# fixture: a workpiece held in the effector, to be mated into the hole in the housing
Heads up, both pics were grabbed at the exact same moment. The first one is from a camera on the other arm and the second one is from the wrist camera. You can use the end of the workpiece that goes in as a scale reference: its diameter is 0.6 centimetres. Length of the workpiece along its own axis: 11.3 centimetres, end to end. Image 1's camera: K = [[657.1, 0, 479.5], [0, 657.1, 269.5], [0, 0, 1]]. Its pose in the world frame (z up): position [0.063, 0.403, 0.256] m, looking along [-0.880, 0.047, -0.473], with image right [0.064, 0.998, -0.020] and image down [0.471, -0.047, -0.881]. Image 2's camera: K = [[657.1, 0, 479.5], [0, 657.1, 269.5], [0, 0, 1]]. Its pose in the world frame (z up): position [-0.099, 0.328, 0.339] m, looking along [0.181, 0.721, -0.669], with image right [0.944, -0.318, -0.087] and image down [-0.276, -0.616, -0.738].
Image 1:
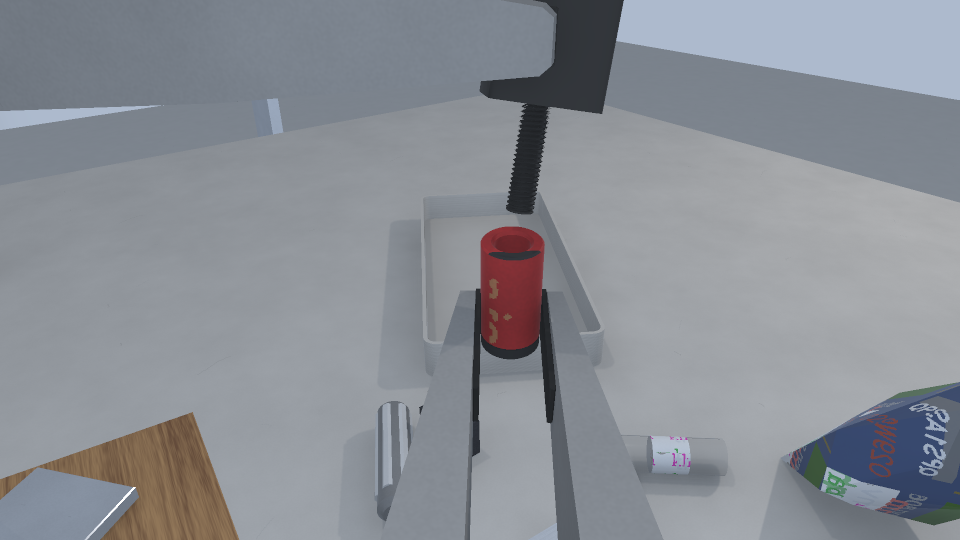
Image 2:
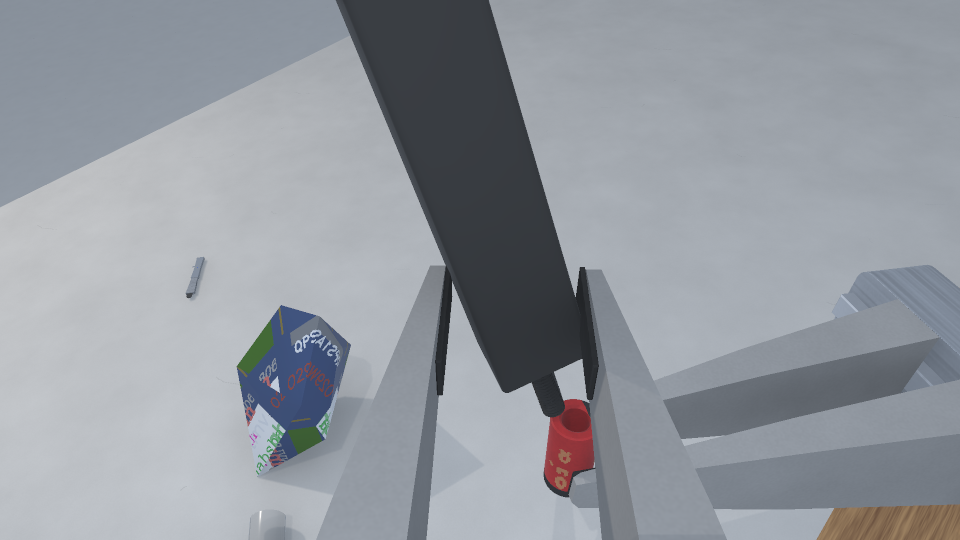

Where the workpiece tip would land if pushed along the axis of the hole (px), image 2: (552, 418)
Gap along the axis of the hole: 4 mm
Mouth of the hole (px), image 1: (512, 241)
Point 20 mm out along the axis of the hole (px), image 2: (585, 364)
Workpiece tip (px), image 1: (519, 211)
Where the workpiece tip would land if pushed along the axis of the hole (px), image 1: (518, 227)
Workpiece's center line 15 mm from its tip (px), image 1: (531, 138)
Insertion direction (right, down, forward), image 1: [0.00, 0.83, 0.56]
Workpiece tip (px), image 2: (553, 408)
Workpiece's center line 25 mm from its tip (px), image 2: (528, 336)
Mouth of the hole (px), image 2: (576, 418)

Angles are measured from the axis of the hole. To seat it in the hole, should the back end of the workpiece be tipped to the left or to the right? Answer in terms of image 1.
left

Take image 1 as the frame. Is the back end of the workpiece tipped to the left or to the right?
right

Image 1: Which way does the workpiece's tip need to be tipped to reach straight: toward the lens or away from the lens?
Away from the lens, by 17°.

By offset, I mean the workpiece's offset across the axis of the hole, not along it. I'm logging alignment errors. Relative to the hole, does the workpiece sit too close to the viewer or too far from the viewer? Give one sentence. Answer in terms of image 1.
It sits too far from the viewer.
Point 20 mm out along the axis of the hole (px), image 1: (515, 149)
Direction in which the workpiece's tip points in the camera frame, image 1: [-0.14, 0.94, 0.30]

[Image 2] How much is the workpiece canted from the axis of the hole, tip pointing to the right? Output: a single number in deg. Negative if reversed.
18

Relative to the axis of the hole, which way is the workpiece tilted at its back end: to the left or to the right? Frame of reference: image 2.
Left
